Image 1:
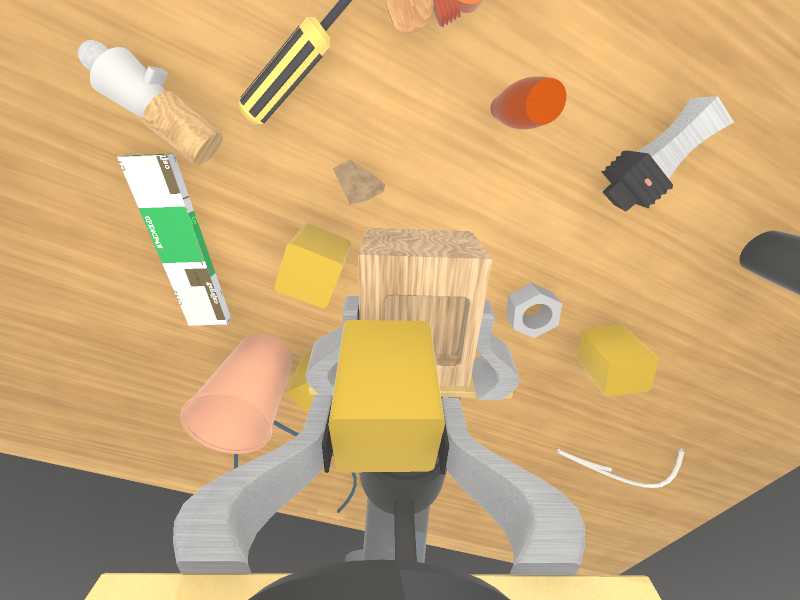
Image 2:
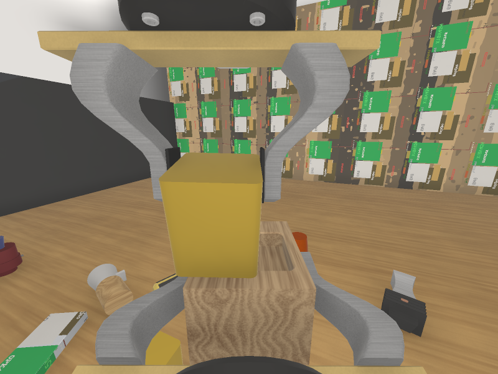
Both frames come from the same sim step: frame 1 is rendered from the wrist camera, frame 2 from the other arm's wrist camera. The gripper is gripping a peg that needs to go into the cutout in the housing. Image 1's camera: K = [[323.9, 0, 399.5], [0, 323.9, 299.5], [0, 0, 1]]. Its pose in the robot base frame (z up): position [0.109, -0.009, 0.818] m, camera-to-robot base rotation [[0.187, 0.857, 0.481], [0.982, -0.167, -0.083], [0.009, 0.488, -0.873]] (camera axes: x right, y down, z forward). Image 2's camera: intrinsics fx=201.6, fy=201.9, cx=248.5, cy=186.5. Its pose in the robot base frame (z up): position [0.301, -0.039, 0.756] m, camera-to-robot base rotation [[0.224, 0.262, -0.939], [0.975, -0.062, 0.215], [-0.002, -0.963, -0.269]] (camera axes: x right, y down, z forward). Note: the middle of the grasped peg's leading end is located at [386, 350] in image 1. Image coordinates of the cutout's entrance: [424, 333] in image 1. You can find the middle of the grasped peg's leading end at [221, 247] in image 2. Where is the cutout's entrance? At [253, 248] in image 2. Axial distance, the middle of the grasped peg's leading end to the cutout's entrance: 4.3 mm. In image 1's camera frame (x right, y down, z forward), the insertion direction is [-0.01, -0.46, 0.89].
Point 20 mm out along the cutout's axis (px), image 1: [428, 359]
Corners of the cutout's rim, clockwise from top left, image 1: [384, 296], [471, 298], [460, 367], [382, 365]
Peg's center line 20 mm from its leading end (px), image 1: [386, 385]
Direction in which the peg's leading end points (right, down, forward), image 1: [-0.03, -0.63, 0.78]
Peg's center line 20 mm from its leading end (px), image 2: [219, 217]
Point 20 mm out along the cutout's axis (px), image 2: [254, 216]
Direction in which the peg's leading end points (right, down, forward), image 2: [-0.02, 0.90, 0.43]
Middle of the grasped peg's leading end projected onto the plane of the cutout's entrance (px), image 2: [221, 255]
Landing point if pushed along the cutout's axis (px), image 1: [386, 345]
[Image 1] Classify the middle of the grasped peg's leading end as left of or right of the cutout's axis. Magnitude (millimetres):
18.6 mm left
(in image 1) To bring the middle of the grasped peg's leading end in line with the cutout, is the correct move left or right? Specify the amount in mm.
18.6 mm right
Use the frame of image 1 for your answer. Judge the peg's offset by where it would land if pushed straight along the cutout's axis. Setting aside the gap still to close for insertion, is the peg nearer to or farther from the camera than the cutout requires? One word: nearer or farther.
farther
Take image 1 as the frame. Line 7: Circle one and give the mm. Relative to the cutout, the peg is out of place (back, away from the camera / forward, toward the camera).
Back, away from the camera, 5.5 mm
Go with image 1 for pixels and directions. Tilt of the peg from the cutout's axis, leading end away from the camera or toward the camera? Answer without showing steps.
Toward
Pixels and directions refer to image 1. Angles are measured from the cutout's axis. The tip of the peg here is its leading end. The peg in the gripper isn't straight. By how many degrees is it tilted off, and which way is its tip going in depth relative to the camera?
11.3°, tip toward the camera
